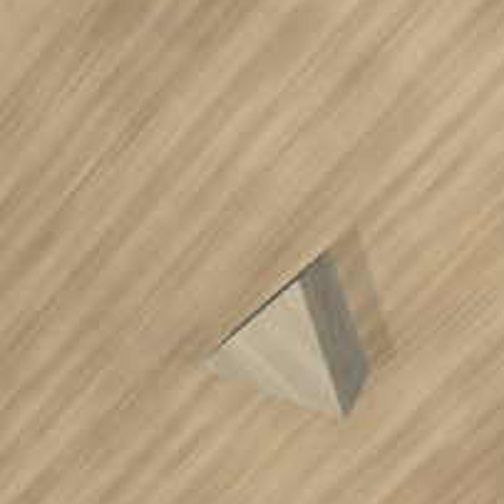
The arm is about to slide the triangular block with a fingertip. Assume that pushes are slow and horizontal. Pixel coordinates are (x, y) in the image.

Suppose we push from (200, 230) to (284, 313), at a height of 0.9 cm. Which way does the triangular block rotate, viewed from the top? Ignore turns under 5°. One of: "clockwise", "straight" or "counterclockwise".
straight
